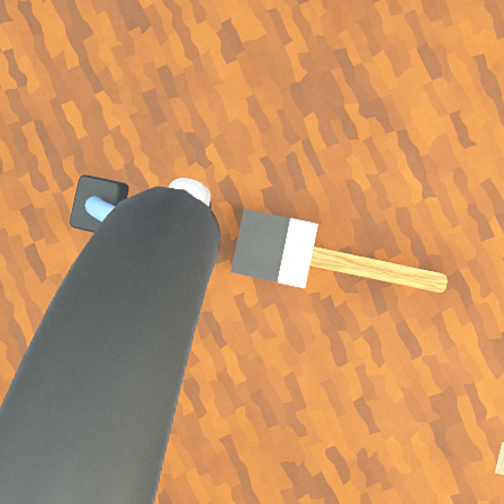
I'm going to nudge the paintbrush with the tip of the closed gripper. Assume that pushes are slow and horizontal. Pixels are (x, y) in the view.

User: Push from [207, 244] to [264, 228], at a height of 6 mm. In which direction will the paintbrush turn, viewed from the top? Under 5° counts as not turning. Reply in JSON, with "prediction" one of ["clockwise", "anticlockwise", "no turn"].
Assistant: {"prediction": "clockwise"}
